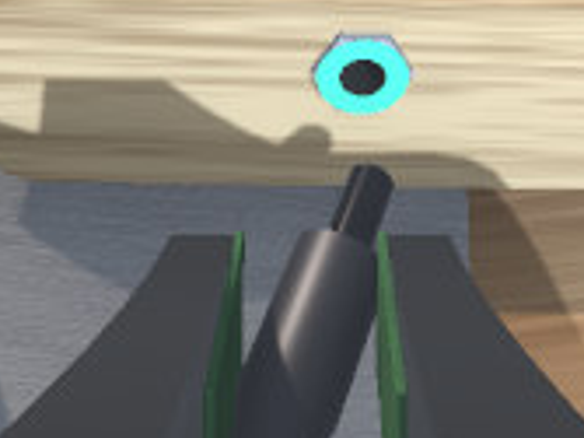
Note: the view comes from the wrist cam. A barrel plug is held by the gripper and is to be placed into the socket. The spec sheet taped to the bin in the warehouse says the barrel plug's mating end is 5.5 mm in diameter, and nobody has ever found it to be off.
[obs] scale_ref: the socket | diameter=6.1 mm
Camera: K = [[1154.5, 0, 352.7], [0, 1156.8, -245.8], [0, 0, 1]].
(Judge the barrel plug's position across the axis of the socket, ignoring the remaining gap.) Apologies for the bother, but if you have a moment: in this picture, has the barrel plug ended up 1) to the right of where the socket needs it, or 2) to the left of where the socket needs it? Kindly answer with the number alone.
1
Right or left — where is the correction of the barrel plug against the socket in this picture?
Left
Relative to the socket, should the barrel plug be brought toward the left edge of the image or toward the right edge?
It should be brought toward the left edge.
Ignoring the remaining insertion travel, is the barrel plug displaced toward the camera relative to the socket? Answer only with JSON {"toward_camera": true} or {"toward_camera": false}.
{"toward_camera": false}
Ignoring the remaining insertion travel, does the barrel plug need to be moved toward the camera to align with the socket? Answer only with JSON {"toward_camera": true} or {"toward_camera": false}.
{"toward_camera": true}
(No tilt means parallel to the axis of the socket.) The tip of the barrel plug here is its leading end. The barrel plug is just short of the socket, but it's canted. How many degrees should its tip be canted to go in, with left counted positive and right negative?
+22°
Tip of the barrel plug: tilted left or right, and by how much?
Right by 22°
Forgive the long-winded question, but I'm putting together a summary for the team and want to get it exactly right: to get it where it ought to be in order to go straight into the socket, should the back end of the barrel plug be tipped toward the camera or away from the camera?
Toward
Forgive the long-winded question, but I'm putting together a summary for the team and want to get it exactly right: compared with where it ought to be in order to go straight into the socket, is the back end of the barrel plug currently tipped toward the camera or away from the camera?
Away
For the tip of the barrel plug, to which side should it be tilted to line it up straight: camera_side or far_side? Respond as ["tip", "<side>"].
["tip", "far_side"]
